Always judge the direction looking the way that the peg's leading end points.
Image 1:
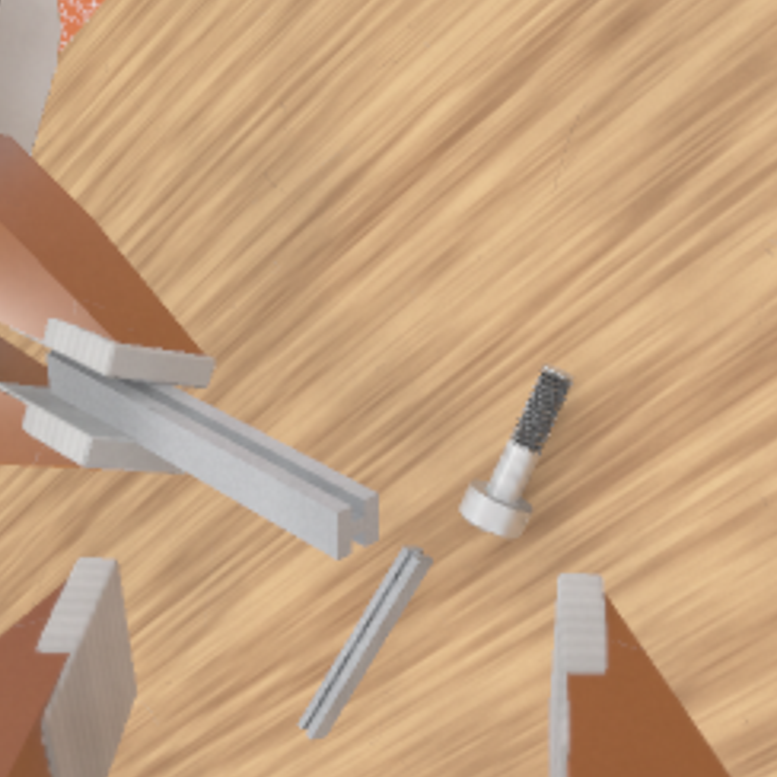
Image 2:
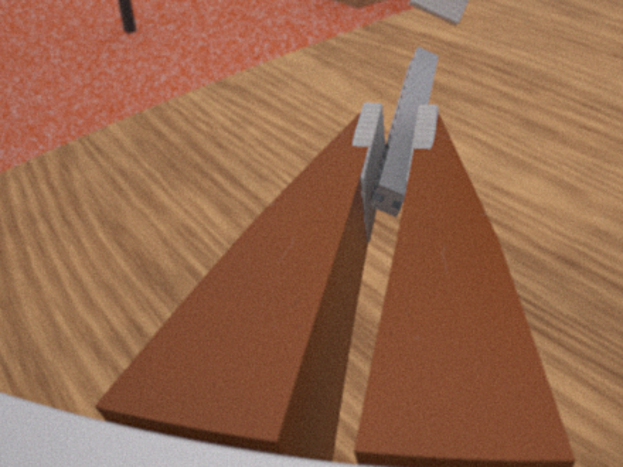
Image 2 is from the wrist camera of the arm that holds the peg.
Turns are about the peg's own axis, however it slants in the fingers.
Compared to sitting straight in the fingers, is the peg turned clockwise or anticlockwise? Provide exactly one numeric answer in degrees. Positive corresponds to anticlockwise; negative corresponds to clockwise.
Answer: -25
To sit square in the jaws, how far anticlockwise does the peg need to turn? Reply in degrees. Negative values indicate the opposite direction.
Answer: 25
